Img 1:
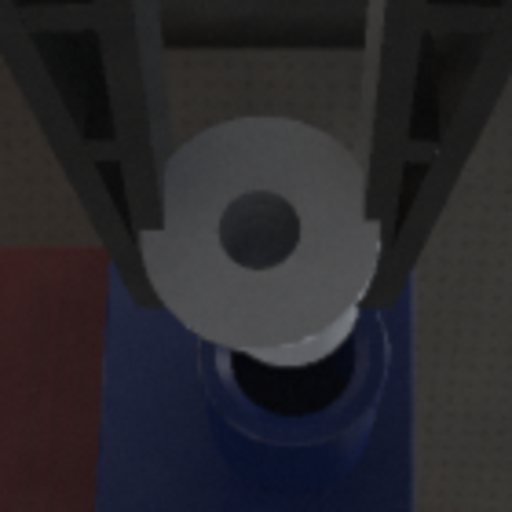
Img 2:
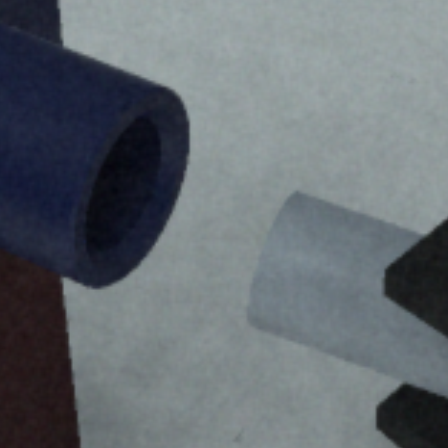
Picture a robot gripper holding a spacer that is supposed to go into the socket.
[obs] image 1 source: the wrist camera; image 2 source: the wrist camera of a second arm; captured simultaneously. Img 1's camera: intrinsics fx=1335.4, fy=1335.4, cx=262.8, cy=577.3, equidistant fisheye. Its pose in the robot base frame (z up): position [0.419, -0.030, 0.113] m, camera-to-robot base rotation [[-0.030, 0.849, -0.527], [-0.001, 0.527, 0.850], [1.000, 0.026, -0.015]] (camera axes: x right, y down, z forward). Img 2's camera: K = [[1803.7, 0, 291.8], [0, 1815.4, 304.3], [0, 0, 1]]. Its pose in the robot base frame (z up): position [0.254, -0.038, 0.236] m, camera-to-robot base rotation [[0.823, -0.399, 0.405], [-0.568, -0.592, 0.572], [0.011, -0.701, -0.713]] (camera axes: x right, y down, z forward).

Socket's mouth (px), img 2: (134, 190)
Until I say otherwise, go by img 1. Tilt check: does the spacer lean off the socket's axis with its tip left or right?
Right
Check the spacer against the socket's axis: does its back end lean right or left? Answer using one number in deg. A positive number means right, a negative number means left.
-4.7
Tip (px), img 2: (275, 259)
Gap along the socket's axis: 17.0 mm
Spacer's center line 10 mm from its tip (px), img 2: (370, 292)
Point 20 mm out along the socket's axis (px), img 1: (295, 294)
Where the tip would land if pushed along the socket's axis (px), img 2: (130, 198)
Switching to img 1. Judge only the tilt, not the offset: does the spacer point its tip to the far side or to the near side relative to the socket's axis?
Far side
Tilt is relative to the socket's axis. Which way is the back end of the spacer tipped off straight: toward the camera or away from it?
The back end is tipped toward the camera.
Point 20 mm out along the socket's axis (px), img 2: (305, 261)
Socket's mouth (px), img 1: (293, 351)
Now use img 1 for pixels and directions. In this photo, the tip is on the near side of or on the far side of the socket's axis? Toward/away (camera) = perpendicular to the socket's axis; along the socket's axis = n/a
Far side
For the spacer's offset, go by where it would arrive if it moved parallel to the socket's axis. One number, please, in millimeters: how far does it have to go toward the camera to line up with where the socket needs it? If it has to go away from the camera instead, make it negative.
+0.7 mm
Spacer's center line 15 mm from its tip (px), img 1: (275, 267)
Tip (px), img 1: (289, 296)
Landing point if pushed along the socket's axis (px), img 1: (288, 345)
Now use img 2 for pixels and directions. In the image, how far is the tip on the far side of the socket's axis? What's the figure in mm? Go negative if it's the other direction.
-0.1
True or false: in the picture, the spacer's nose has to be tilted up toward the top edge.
True
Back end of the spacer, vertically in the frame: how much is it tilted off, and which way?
3.2°, up
